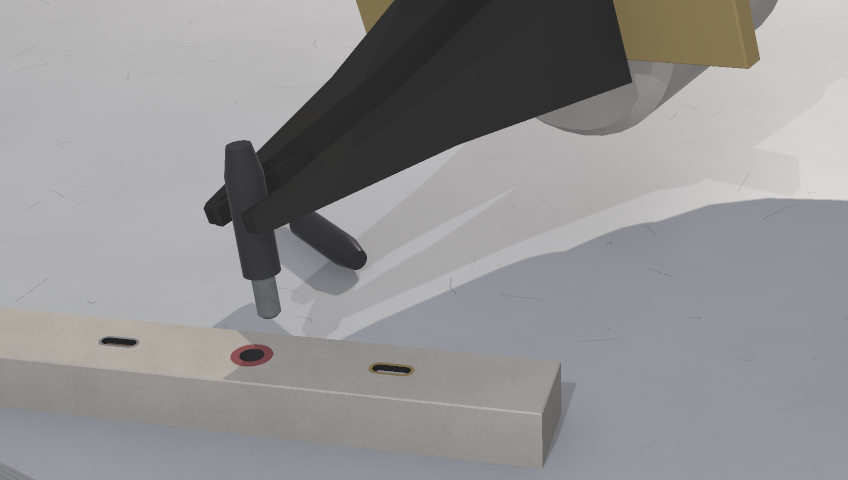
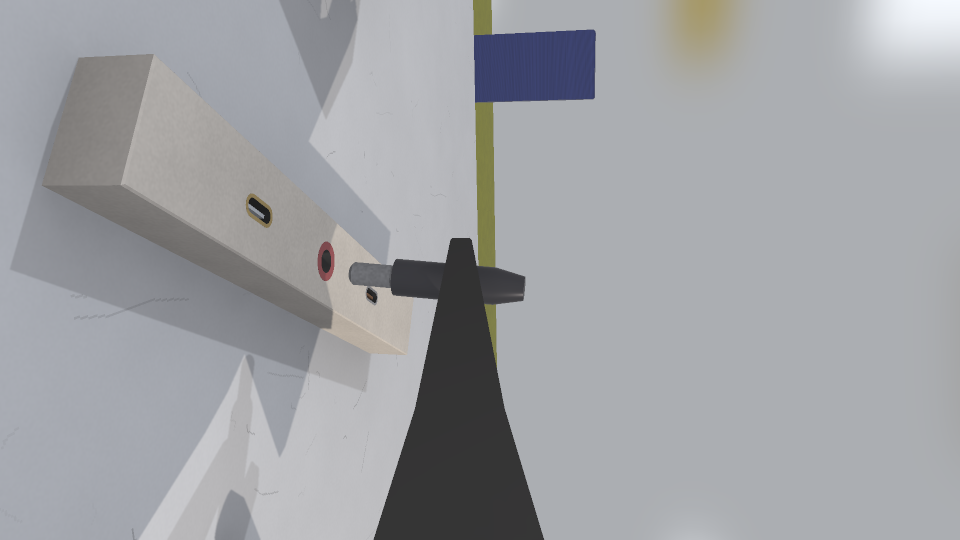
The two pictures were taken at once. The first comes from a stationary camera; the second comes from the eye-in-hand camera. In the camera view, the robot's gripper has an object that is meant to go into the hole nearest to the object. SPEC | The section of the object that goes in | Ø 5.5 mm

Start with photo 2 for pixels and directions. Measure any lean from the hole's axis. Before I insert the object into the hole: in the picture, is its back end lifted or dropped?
Dropped
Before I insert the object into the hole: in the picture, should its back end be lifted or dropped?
Lifted
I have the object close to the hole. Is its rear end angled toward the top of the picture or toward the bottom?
Bottom
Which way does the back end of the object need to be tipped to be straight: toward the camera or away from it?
The back end needs to be tipped toward the camera.
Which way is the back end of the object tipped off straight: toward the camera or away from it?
The back end is tipped away from the camera.
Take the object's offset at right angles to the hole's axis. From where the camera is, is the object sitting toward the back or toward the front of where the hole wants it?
front
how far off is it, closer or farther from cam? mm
closer, 4.8 mm
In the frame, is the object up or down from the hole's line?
It's down from the line in the frame.
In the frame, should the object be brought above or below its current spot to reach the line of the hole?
Above
